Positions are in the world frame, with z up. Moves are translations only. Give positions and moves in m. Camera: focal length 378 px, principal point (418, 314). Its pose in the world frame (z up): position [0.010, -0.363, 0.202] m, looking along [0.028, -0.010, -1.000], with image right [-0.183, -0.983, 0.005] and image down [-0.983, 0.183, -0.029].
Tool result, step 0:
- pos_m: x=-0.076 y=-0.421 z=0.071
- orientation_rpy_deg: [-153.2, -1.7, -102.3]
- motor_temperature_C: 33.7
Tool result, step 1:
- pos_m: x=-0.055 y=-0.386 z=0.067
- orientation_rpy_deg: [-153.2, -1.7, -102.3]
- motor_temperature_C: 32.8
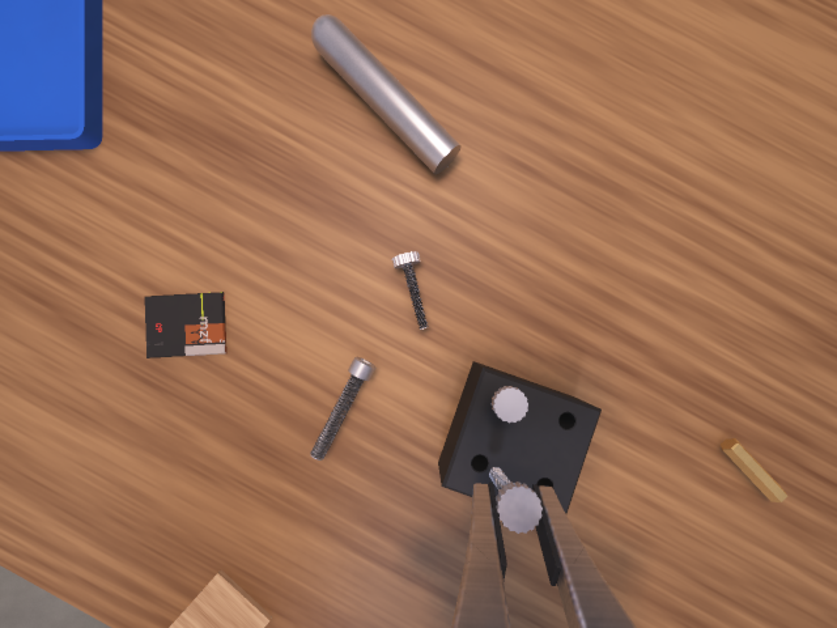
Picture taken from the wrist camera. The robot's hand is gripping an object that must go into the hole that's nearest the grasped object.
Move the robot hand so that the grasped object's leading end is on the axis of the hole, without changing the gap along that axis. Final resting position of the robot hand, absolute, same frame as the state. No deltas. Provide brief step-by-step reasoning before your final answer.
Now at x=-0.055 y=-0.386 z=0.067
Move by x=0.002 y=0.005 z=0.000
x: -0.055 + 0.002 = -0.053
y: -0.386 + 0.005 = -0.381
z: 0.067 + 0.000 = 0.067
Answer: x=-0.053 y=-0.381 z=0.067
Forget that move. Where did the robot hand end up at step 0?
x=-0.076 y=-0.421 z=0.071
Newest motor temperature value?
32.8 C
